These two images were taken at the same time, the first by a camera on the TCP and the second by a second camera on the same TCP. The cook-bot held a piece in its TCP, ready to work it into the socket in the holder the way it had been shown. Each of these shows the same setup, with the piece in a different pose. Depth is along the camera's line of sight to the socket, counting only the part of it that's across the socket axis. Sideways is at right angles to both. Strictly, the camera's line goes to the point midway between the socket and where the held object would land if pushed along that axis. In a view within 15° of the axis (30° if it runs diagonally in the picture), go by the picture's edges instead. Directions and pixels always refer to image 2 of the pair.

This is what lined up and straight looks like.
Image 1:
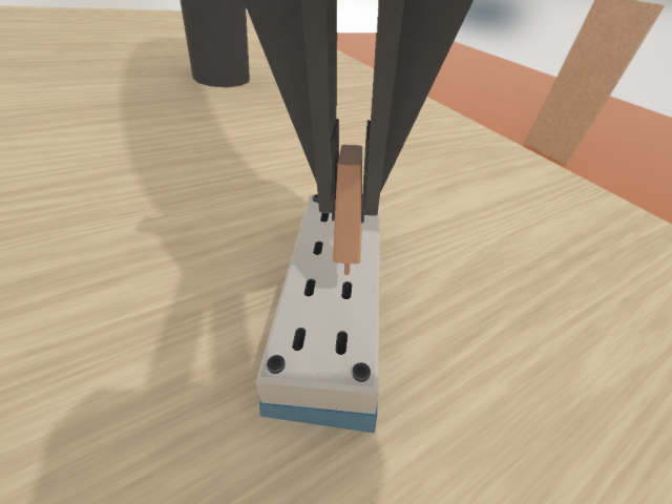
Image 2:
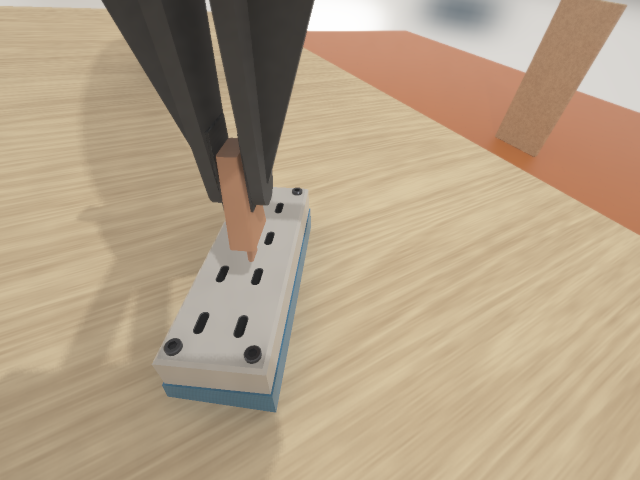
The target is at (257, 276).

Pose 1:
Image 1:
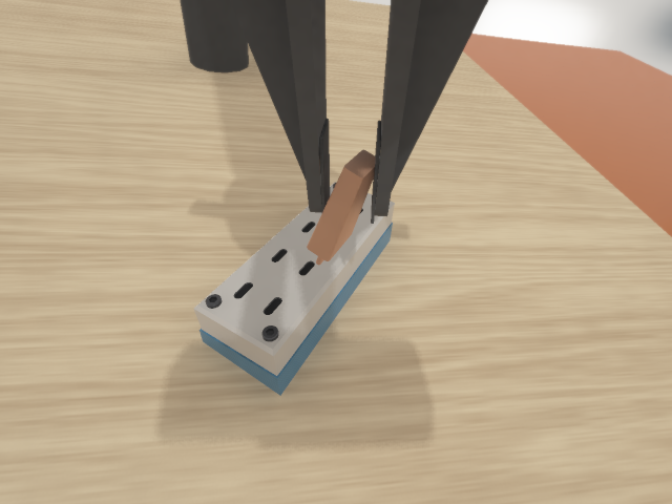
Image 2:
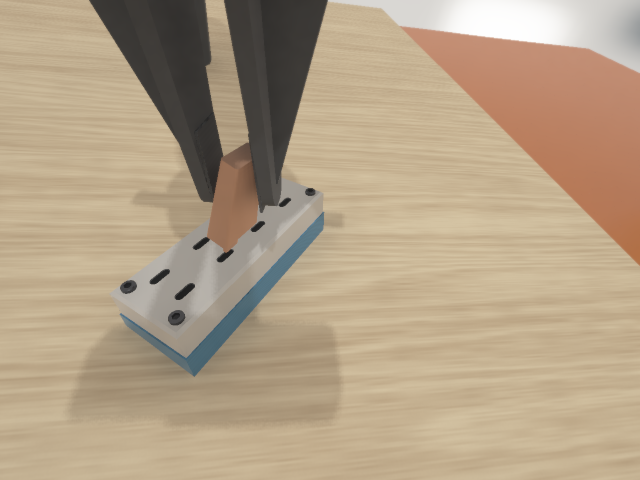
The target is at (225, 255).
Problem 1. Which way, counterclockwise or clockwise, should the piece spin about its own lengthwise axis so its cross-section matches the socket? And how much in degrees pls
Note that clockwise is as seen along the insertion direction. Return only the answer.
clockwise, 0.7°

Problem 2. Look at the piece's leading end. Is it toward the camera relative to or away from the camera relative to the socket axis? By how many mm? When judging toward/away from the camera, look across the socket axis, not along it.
toward, 11.8 mm
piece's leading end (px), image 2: (230, 246)
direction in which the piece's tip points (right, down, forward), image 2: [-0.28, 0.63, 0.72]

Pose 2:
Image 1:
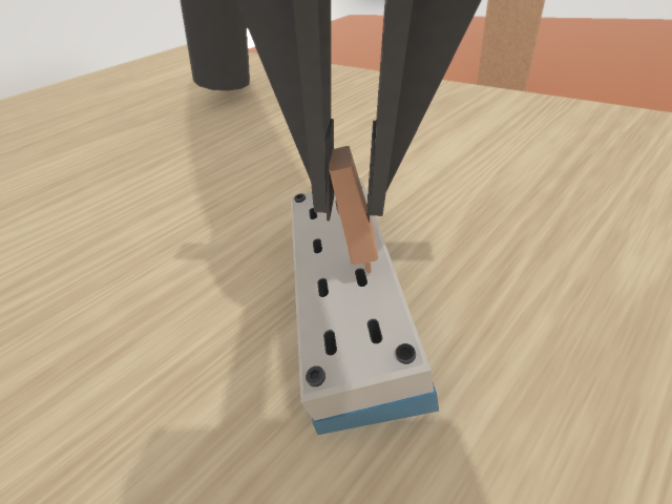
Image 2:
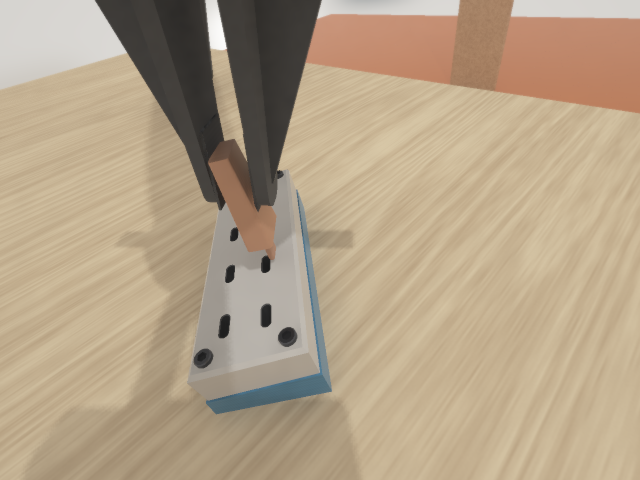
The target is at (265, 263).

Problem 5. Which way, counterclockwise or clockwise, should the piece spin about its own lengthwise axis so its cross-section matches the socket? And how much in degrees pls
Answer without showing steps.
counterclockwise, 6.3°

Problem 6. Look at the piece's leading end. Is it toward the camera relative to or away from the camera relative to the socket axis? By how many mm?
away, 1.1 mm
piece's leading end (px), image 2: (273, 253)
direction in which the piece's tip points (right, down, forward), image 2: [0.24, 0.72, 0.65]

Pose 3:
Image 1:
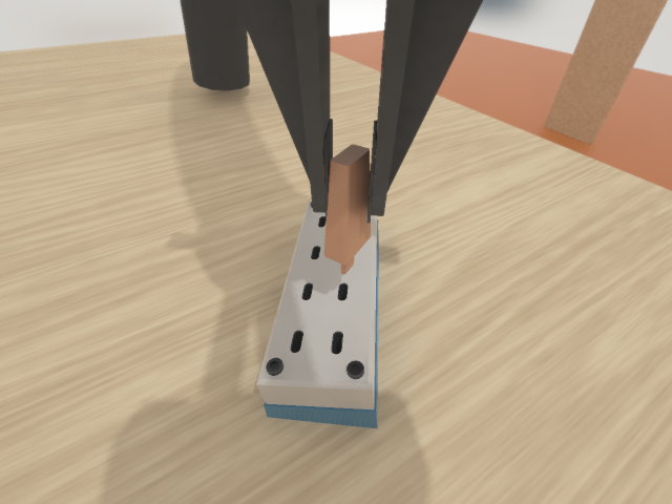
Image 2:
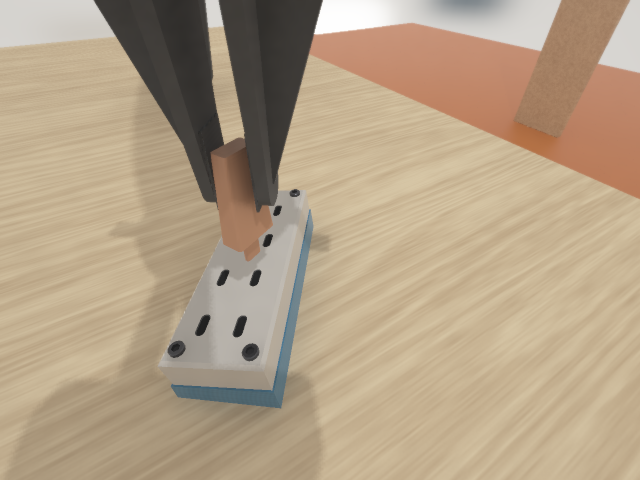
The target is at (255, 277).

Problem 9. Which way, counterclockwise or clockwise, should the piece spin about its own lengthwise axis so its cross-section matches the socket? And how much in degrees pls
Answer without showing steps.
counterclockwise, 26.8°

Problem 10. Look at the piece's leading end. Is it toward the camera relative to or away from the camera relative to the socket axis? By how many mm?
toward, 3.6 mm
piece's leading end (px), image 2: (253, 255)
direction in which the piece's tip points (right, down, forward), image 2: [0.00, 0.76, 0.65]
